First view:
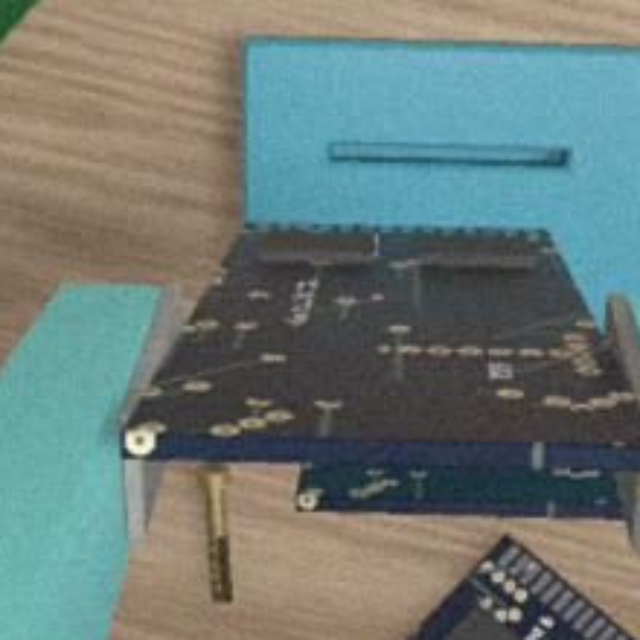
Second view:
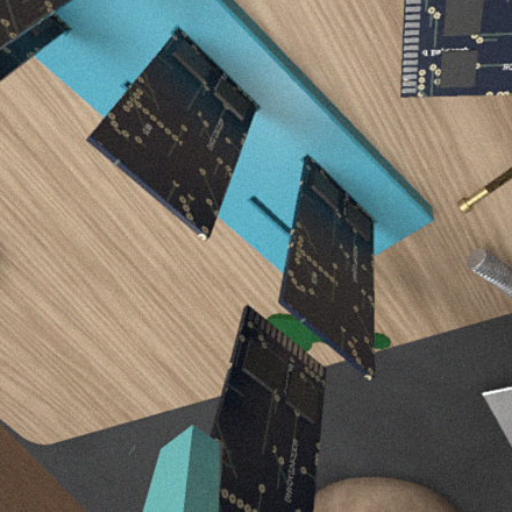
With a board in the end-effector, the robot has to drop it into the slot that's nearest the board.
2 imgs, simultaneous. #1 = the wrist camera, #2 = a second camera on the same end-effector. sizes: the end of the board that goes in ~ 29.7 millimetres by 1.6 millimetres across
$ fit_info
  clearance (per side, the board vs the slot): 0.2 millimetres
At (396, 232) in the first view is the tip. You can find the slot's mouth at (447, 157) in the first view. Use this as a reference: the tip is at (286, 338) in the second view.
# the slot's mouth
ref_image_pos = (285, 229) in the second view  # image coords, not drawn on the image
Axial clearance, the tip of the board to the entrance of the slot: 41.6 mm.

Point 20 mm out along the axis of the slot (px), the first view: (453, 184)
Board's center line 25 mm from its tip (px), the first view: (394, 289)
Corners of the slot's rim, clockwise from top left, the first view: (328, 146), (567, 152), (566, 168), (328, 162)
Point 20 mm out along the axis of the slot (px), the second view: (277, 270)
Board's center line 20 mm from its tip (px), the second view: (275, 403)
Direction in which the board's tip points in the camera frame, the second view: [0.16, -0.57, 0.80]
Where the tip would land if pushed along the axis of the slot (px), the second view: (301, 239)
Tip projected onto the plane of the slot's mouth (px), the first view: (397, 165)

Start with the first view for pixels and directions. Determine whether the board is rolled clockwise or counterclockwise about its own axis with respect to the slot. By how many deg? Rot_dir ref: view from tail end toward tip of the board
0°

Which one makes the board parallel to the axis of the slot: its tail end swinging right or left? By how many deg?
0°

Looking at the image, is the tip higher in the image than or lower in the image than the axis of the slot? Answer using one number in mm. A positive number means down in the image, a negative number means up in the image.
1.0

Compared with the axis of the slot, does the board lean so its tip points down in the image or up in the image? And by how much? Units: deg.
1° down

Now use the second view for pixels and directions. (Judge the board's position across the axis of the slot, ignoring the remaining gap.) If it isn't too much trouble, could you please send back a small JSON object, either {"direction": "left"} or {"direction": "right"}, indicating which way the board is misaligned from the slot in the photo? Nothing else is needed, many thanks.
{"direction": "right"}

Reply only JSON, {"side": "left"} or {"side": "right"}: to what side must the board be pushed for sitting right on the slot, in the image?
{"side": "left"}
